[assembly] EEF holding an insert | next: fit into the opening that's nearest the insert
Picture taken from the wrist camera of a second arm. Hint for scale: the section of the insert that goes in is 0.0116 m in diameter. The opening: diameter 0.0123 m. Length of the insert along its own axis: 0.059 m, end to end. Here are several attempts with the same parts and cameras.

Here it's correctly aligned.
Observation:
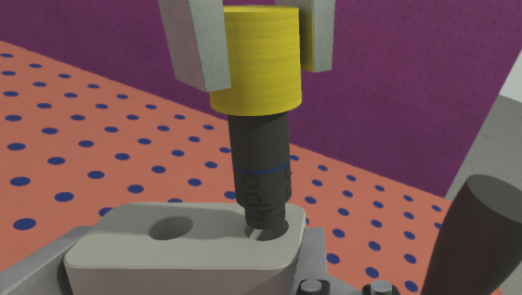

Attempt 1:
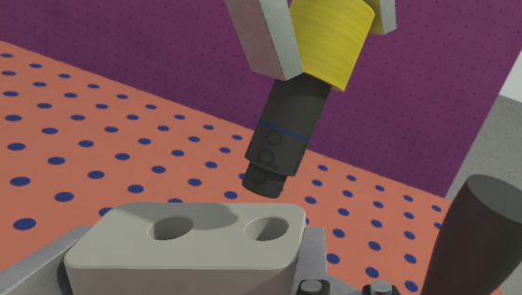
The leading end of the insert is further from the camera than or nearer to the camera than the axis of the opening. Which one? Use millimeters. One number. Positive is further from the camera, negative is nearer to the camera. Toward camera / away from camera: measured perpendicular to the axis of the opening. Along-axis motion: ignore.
2.0
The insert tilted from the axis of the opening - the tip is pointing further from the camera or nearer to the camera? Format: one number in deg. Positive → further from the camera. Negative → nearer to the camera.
-14
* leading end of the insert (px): [260, 190]
